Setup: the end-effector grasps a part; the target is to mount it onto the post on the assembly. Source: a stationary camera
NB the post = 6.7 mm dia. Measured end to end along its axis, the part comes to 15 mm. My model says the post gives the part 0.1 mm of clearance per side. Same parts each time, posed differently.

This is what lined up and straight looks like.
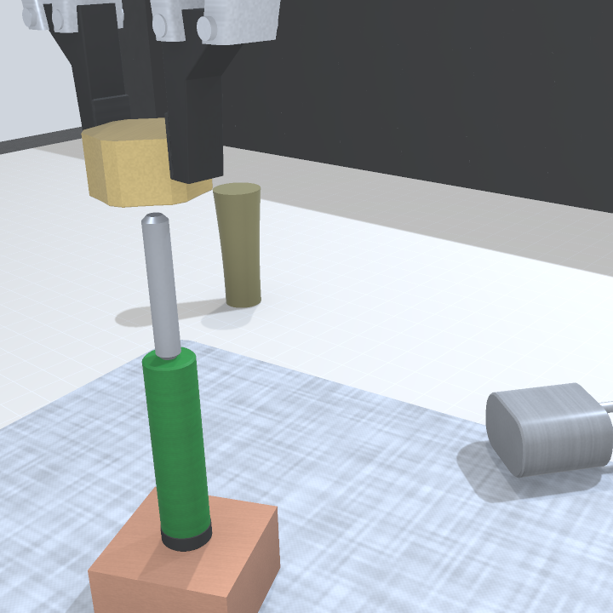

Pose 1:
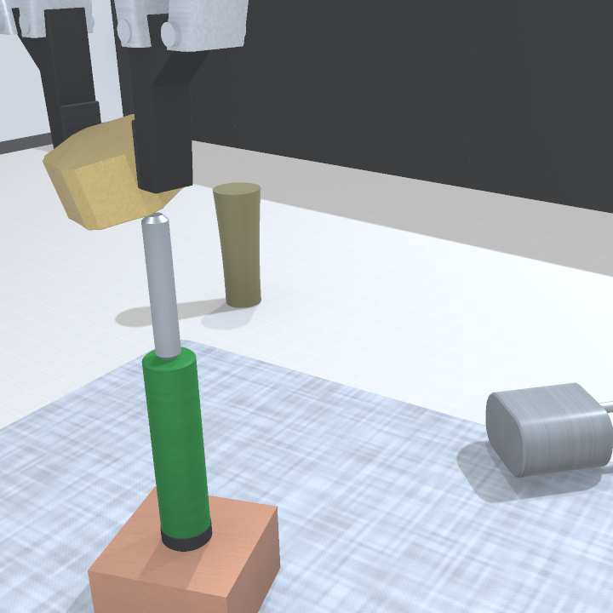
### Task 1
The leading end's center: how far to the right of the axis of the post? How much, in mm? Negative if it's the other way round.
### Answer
-5.6
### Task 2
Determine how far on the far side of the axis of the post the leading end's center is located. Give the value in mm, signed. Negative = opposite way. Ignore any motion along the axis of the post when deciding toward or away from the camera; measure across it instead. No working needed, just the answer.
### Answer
-3.8
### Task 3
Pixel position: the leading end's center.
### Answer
[128, 198]
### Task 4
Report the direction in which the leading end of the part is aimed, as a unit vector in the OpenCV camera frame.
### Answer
[0.25, 0.81, 0.52]

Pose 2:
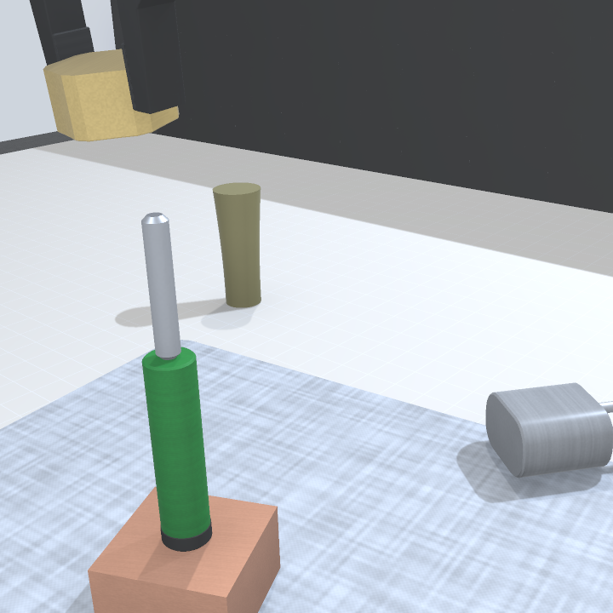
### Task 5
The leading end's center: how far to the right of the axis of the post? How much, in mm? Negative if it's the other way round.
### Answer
-6.1
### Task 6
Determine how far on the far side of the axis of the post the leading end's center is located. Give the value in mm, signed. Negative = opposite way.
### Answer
9.9
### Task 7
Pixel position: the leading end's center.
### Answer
[119, 123]
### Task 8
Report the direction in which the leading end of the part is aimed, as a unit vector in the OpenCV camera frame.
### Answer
[0.09, 0.88, 0.46]

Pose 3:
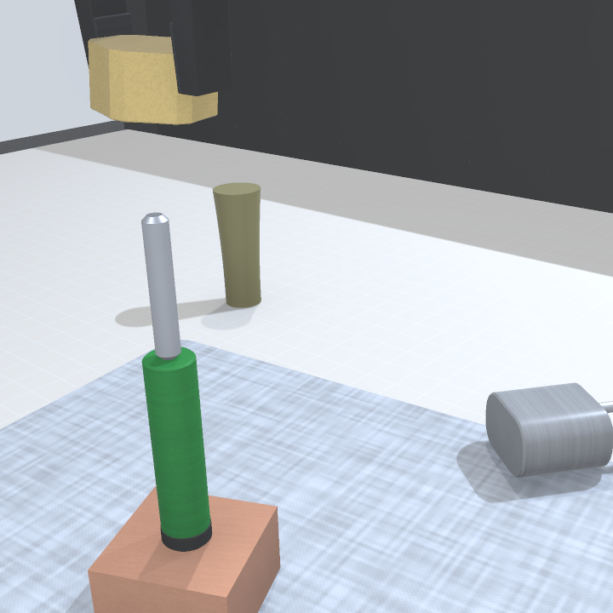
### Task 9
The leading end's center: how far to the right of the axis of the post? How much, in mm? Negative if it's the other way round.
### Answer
2.6
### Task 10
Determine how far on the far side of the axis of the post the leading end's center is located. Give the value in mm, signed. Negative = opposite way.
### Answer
1.6
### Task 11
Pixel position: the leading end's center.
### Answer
[154, 110]
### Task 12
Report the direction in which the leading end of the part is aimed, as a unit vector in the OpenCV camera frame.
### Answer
[-0.07, 0.91, 0.41]

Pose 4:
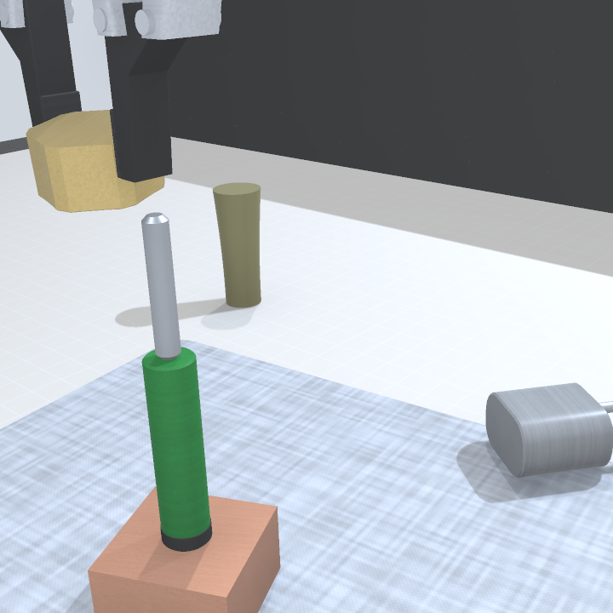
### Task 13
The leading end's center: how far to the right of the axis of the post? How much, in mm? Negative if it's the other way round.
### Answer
-11.5
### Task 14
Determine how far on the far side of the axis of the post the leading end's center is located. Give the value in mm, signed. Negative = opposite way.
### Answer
-0.9
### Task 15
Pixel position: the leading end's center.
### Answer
[102, 189]
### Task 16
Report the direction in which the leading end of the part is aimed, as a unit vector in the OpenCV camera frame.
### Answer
[0.03, 0.87, 0.49]

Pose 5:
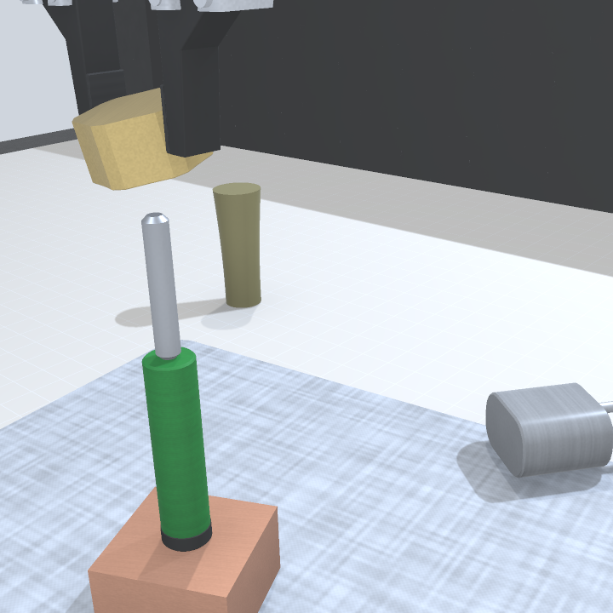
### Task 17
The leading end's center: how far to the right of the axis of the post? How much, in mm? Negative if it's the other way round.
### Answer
1.0
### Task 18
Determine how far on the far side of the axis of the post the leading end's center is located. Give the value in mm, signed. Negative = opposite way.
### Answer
-0.8
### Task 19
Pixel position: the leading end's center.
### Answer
[153, 166]
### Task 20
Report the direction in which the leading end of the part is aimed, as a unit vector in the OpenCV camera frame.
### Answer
[0.21, 0.87, 0.45]

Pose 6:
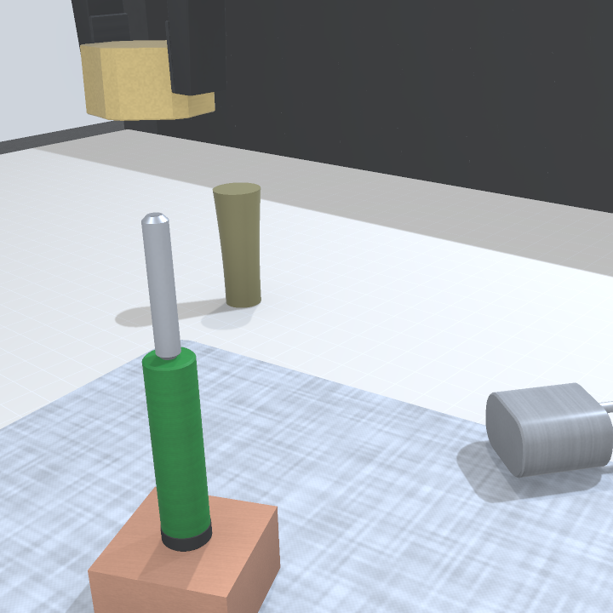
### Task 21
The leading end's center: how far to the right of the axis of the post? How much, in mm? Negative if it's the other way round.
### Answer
1.8
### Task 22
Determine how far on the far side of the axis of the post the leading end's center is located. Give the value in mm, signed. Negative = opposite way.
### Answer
-0.6
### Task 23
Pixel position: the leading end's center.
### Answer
[151, 111]
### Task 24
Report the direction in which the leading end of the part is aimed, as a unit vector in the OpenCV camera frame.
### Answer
[0.01, 0.94, 0.35]

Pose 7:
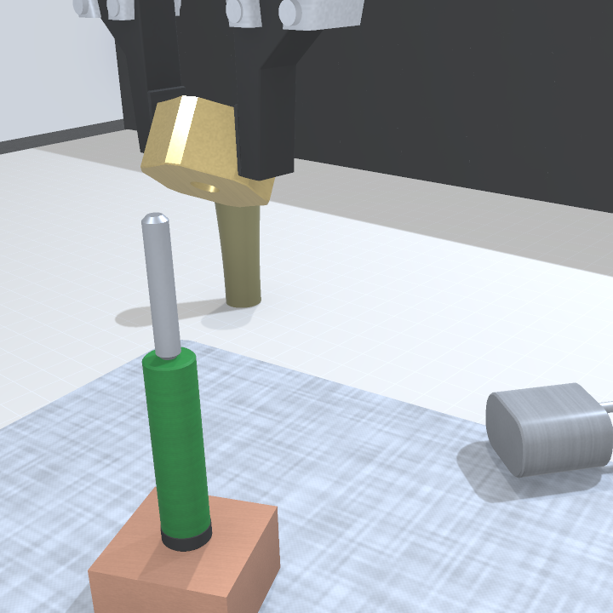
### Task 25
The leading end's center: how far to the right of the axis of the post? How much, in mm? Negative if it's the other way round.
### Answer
12.3
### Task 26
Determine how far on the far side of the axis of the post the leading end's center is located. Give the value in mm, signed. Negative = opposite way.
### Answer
-17.0
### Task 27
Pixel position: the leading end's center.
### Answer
[205, 187]
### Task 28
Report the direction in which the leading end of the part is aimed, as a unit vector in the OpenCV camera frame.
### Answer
[-0.23, 0.97, -0.11]
